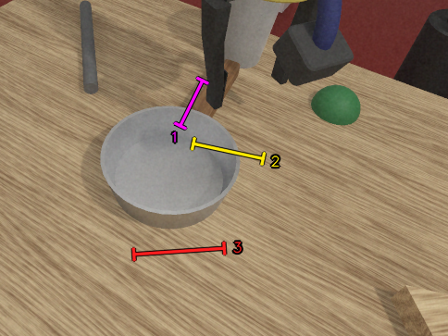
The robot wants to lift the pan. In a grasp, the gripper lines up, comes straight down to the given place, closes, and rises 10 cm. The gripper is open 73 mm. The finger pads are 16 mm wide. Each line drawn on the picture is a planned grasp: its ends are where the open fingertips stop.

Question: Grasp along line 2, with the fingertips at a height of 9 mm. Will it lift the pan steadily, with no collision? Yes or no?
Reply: No
